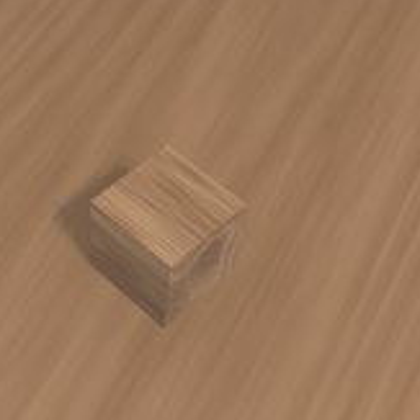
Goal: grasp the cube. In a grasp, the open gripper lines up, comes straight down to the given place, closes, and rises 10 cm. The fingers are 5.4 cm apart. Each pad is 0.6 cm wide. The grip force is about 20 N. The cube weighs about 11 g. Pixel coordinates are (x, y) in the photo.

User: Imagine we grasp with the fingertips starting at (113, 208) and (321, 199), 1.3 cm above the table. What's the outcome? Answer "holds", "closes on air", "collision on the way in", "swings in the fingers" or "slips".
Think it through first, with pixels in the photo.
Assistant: Way in: clear.
The fingers overlap it by 1.3 cm from their tips.
They meet a corner or a slope.
That's too steep for friction to hold.
Answer: slips
